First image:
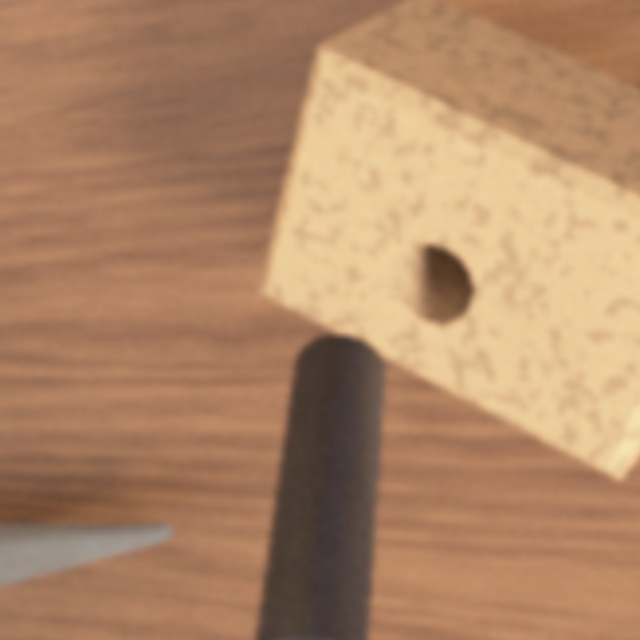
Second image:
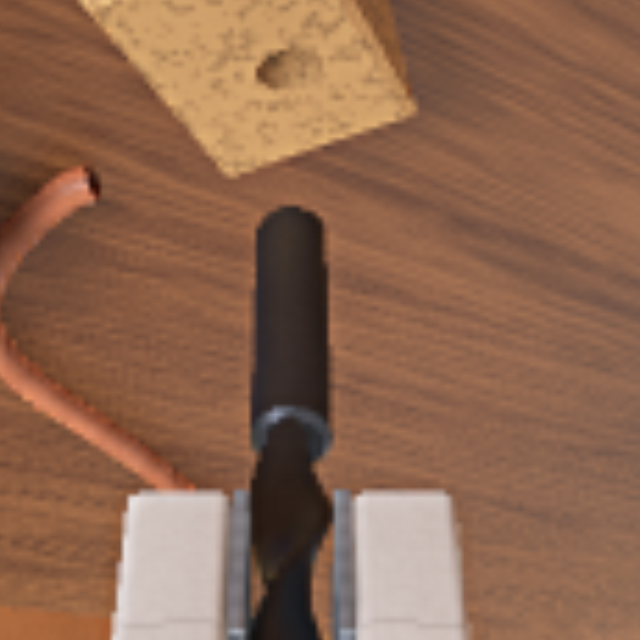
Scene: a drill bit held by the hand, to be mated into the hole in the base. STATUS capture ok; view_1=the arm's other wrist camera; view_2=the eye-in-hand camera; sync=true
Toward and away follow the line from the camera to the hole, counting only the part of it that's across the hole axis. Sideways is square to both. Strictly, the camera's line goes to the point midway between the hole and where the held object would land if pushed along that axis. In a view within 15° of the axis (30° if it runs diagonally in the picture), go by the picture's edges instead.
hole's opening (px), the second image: [290, 69]
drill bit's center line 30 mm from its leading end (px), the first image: [314, 616]
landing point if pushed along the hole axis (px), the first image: [460, 266]
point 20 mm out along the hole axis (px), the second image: [316, 203]
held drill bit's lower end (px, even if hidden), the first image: [340, 366]
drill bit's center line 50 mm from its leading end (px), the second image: [291, 545]
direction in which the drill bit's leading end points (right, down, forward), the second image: [0.00, -0.74, 0.67]
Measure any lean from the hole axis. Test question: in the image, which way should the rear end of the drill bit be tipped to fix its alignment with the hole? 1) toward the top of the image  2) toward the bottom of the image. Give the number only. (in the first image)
1
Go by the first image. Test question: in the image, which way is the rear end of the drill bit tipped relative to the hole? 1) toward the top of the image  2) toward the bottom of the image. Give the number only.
2
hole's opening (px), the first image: [435, 284]
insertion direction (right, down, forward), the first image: [0.50, -0.49, 0.71]
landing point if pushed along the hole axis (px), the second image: [261, 69]
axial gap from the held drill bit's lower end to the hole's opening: 23.8 mm
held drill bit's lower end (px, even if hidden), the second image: [291, 231]
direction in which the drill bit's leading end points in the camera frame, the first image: [0.08, -0.67, 0.74]
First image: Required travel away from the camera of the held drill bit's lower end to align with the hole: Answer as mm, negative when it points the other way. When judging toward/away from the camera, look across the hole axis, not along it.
3.5
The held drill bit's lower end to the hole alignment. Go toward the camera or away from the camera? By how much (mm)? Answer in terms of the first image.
away, 3.5 mm
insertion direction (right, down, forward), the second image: [-0.15, -0.94, 0.29]
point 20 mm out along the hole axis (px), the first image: [335, 367]
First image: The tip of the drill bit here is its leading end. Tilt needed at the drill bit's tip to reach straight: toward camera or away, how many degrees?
Toward, 12°
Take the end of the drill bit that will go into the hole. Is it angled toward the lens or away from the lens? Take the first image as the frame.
Away from the lens
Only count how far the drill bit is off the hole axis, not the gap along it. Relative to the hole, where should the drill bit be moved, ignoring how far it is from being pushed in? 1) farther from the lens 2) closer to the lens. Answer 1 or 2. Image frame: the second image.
1
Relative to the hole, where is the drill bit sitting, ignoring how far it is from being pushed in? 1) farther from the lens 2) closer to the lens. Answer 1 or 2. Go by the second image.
2
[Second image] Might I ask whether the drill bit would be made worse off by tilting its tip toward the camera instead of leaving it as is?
No
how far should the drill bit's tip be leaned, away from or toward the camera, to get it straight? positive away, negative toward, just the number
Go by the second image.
-26°
